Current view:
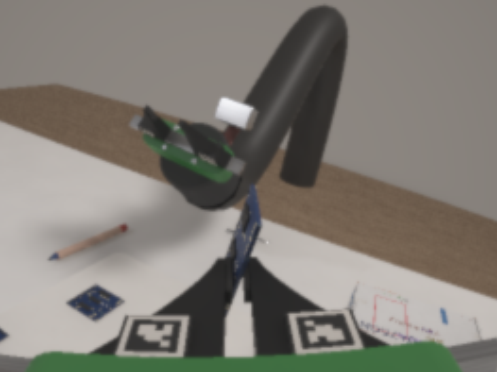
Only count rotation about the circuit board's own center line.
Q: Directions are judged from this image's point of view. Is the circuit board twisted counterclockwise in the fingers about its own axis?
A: no
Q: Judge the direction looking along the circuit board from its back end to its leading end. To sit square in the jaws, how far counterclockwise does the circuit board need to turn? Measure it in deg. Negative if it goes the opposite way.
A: 20
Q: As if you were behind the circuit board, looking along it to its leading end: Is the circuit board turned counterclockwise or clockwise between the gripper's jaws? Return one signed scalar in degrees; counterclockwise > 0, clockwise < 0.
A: -20
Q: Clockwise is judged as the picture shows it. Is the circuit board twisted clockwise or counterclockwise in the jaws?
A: clockwise
